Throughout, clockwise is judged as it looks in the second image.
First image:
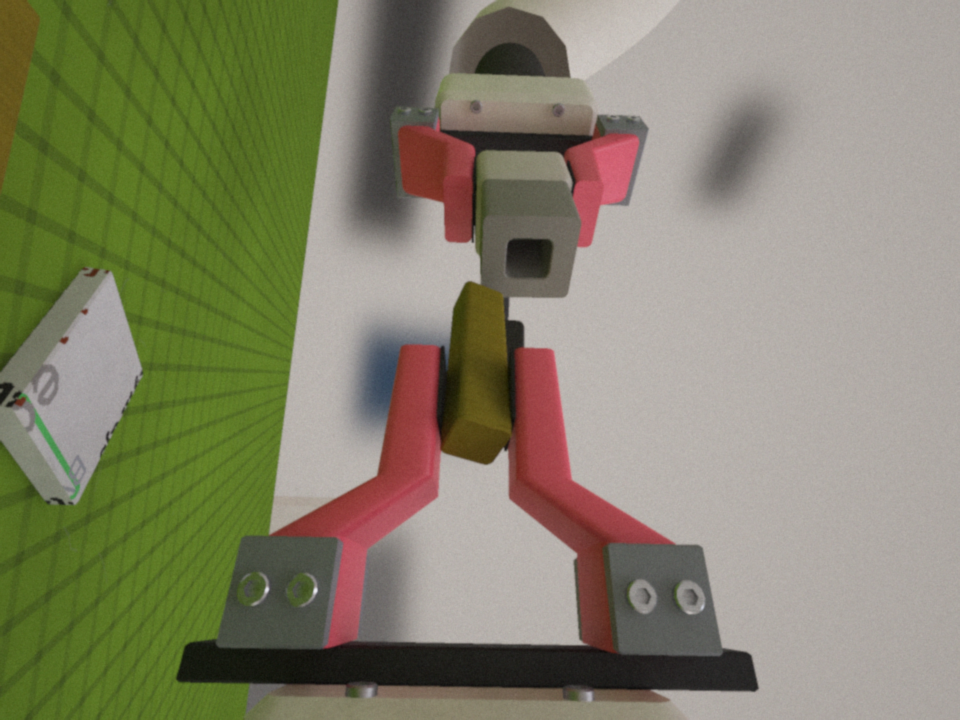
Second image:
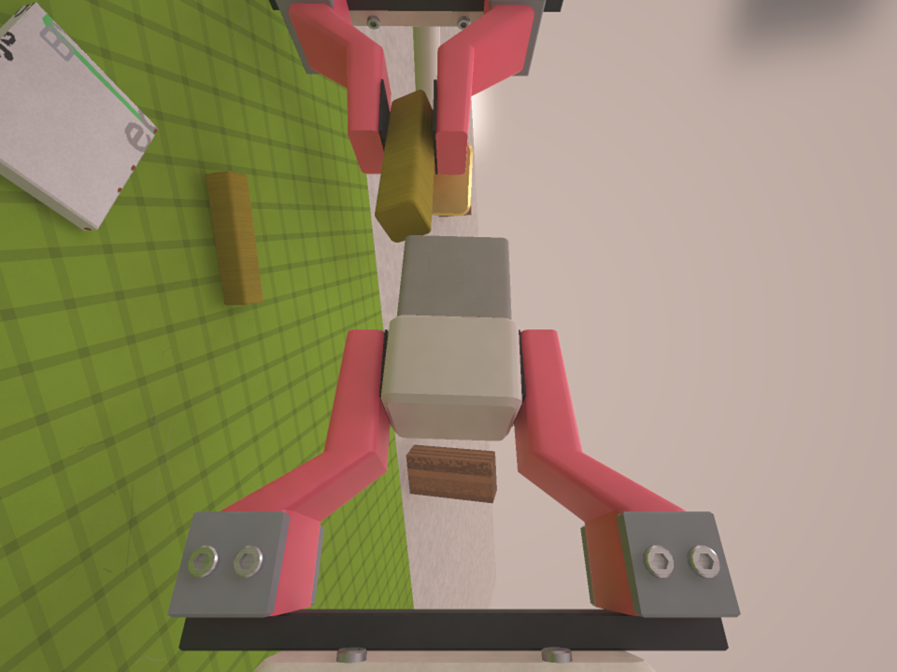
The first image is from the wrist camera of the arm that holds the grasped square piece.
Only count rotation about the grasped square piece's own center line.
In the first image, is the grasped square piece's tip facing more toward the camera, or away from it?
Away
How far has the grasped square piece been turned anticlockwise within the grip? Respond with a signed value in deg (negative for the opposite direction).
22
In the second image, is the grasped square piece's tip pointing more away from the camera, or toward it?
Toward
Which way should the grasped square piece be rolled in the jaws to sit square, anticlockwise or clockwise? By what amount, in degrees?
22° clockwise
